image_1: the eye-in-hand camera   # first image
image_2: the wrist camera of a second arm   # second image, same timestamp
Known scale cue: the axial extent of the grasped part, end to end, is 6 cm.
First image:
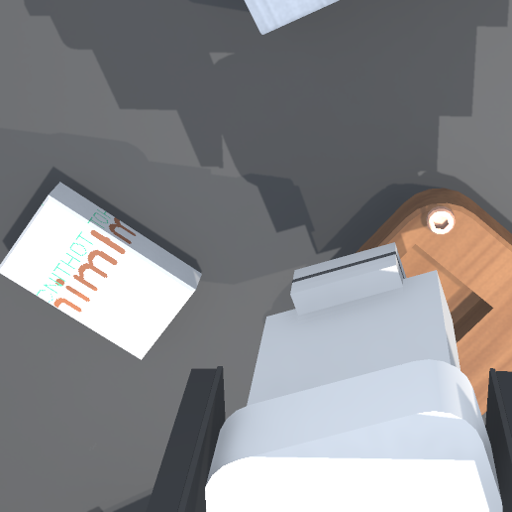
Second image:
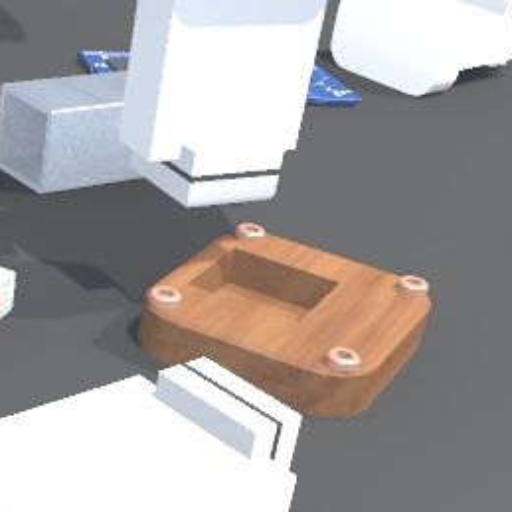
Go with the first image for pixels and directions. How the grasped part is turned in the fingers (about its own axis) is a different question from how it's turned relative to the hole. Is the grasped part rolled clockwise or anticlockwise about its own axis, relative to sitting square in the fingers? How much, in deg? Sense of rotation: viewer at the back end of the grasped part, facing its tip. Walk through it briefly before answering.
Across its tip, its midline runs from (313, 311) to (406, 285)
Square in the fingers, that would run from (311, 297) to (408, 299)
So it's rolled about 18° anticlockwise
Answer: 18° anticlockwise
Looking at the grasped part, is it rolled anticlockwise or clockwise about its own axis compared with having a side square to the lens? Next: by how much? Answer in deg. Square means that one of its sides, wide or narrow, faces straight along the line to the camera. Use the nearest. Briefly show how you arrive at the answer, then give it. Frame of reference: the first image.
Across its tip, its midline runs from (313, 311) to (406, 285)
Square to the camera, that would run from (311, 297) to (408, 299)
So it's rolled about 19° anticlockwise
Answer: 19° anticlockwise
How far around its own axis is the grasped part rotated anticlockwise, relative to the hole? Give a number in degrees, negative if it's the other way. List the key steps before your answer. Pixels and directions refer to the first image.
Across its tip, its midline runs from (313, 311) to (406, 285)
Matched to the hole, that would run from (328, 330) to (392, 265)
So it's rolled about 31° clockwise
Answer: -31
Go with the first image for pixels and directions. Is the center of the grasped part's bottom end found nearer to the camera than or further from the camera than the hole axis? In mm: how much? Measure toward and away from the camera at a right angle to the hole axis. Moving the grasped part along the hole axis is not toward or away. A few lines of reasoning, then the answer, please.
The first image: tip at (360, 298), hole at (418, 311)
The second image: tip at (200, 183), hole at (265, 283)
Let g be the gap along the axis, d the offset away from the first image's camera, and s the offset to the right in the first image
s ≈ -12.3 mm
In the first image it looks -3.7 mm out along the axis: 0.5 g + 0.87 d + 0.05 s = -3.7
In the second image it looks 16.4 mm out along the axis: 0.92 g - 0.36 d + 0.18 s = 16.4
Solving: g = 15.4 mm, d = -12.4 mm
Answer: 12.4 mm nearer
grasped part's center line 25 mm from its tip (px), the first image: (358, 367)
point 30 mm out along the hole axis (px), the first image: (426, 390)
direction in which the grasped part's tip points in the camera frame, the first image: [-0.01, -0.34, 0.94]
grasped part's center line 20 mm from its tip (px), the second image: (219, 82)
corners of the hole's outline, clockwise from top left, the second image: (187, 283), (234, 247), (340, 282), (298, 322)
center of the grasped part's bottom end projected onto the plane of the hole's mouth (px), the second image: (187, 256)
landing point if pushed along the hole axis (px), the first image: (361, 263)
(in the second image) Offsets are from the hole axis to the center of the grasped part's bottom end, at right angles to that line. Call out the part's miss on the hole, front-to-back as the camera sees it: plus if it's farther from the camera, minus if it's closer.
+6.2 mm
